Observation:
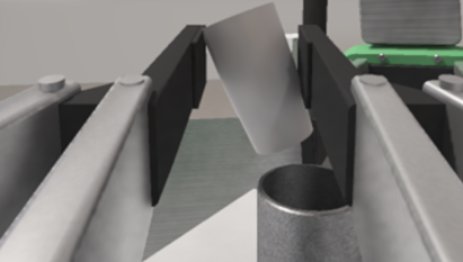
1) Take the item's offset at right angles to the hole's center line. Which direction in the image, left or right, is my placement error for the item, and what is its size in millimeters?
Left, 7.4 mm
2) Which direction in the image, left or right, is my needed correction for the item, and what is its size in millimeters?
Right, 7.4 mm
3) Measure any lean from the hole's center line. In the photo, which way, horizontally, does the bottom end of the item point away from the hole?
Right
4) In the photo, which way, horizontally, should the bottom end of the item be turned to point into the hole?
Left
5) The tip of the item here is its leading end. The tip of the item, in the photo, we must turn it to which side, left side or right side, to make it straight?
left
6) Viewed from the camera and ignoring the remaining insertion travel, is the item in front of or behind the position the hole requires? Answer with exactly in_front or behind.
behind
